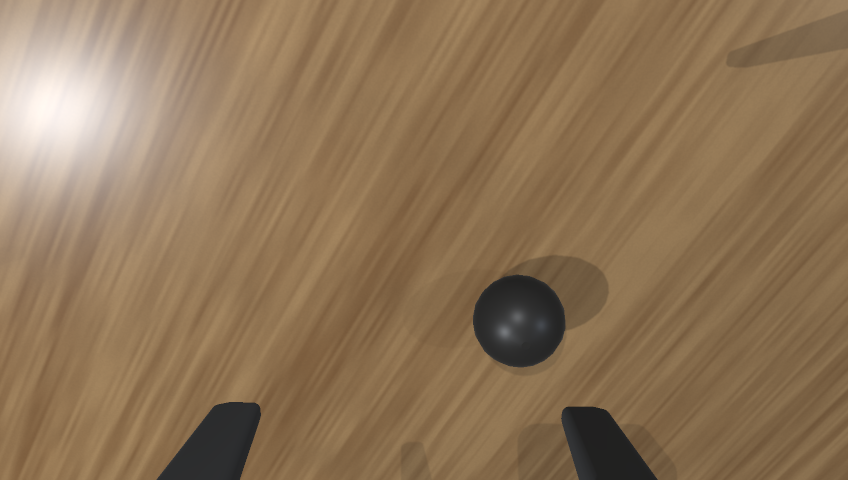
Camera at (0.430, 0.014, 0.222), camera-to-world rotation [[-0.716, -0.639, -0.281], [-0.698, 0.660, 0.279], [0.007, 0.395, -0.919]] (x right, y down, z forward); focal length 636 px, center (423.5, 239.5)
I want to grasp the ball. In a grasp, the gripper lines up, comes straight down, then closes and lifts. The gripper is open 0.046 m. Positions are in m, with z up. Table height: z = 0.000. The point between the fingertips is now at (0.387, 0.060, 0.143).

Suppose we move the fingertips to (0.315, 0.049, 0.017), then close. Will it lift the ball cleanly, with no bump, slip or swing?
No

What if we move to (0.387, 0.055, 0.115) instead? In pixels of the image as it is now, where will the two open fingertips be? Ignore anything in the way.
(310, 302) and (550, 305)
